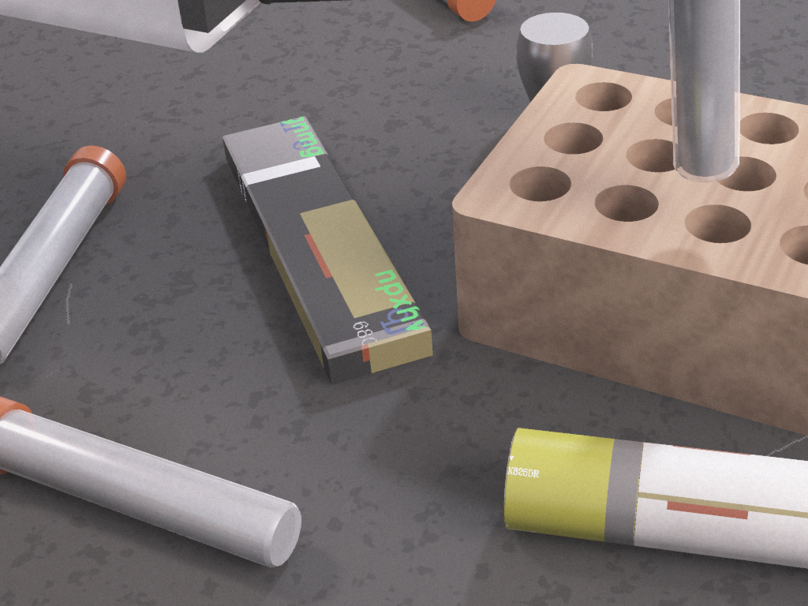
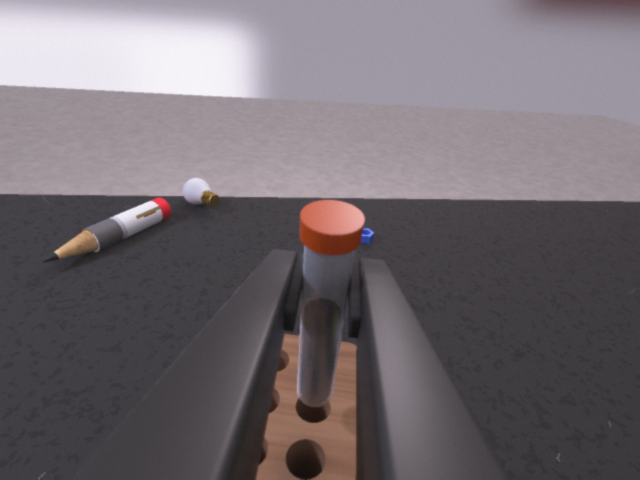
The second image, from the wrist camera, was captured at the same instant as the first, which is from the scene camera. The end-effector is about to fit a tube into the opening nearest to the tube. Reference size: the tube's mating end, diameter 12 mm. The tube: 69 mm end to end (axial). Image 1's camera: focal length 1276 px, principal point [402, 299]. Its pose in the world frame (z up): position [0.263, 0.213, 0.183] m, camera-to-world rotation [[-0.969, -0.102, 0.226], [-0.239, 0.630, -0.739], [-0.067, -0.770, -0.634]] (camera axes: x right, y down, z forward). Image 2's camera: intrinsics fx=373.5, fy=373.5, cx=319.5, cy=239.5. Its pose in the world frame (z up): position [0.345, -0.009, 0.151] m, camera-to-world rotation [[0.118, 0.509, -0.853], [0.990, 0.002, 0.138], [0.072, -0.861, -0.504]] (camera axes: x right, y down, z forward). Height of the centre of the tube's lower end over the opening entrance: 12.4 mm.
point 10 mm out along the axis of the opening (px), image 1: [722, 180]
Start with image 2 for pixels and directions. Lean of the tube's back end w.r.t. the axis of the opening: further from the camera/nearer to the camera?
nearer
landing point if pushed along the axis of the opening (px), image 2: [312, 415]
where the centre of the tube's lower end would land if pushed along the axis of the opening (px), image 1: [701, 220]
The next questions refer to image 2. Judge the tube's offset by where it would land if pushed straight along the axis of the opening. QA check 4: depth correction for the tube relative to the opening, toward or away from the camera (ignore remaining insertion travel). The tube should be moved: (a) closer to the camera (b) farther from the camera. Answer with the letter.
b
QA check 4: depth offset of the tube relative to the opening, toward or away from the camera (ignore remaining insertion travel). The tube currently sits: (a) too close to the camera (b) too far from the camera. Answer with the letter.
a
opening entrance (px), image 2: [313, 406]
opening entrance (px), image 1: [717, 223]
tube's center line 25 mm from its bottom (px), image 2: [319, 342]
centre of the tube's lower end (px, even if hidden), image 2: [315, 391]
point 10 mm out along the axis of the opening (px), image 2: [315, 388]
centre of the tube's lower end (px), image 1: [706, 166]
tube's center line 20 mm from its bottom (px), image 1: [705, 71]
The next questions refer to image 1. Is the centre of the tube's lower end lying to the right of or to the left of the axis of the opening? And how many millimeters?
3.2 mm left
